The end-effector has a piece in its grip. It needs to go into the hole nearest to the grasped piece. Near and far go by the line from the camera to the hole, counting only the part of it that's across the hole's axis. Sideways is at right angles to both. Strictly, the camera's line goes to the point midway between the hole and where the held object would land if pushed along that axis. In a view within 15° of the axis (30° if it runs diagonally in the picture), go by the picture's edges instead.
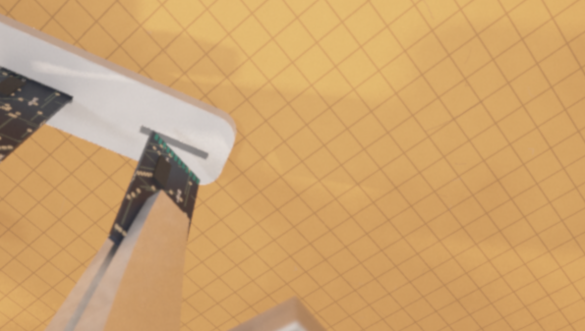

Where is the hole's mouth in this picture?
(174, 143)

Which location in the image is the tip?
(176, 156)

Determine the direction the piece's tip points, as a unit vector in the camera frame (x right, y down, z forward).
[0.01, -0.58, 0.82]

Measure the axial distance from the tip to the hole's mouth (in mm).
9.0 mm

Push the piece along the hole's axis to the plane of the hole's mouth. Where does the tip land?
(181, 146)

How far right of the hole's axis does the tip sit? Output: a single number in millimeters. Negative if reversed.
2.8

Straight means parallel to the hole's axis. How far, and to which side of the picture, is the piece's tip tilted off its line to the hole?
5° to the left

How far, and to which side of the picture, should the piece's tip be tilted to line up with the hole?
5° to the right

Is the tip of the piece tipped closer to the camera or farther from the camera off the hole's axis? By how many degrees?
closer, 4°

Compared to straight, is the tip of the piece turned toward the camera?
Yes

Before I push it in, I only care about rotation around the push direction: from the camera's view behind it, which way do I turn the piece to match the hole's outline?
Counterclockwise

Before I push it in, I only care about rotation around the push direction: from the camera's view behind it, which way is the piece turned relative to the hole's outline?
Clockwise
